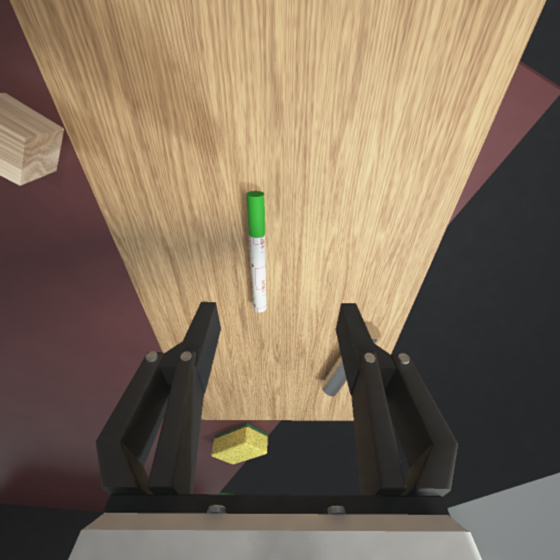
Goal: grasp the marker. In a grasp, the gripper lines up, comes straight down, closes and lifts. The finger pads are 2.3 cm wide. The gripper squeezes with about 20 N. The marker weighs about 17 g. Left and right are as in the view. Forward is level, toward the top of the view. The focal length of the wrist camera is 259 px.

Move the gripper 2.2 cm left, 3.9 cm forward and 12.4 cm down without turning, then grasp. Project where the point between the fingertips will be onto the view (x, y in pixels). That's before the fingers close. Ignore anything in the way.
(253, 183)

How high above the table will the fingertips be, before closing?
0.6 cm

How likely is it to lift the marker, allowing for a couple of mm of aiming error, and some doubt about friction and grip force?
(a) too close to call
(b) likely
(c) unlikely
a

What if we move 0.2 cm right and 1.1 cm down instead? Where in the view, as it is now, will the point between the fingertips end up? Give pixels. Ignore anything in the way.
(282, 304)

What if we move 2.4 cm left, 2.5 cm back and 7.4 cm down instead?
(251, 275)
